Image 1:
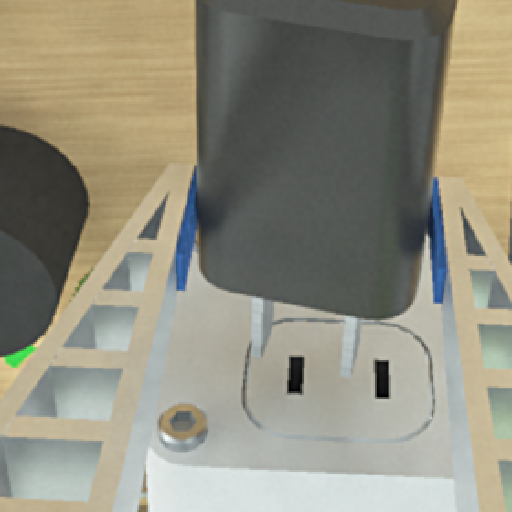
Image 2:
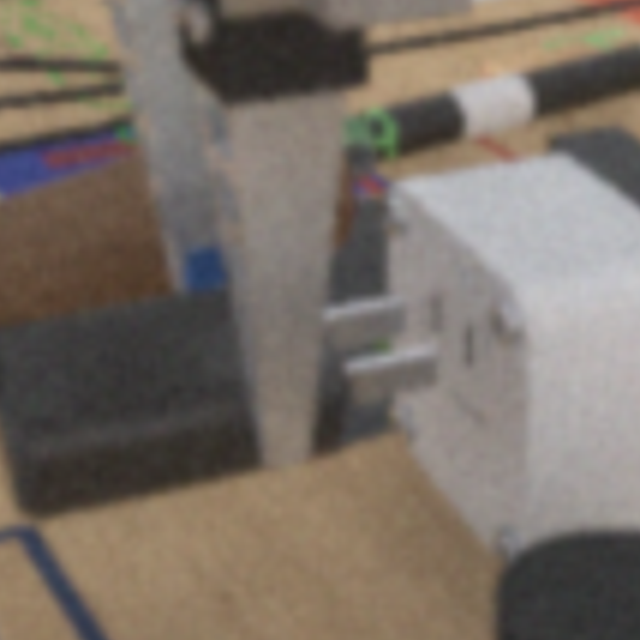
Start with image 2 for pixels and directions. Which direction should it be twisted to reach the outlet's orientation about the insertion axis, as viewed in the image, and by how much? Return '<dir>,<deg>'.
counterclockwise,11
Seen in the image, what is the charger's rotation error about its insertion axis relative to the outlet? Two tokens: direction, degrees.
clockwise 11
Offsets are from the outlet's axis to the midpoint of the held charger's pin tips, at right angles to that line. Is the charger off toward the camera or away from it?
toward
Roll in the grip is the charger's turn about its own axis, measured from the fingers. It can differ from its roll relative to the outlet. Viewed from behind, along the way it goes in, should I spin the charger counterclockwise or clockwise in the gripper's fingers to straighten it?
counterclockwise
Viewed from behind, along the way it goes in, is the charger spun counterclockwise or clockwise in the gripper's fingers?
clockwise
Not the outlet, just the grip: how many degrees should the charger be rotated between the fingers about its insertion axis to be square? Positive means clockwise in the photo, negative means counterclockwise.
-11°
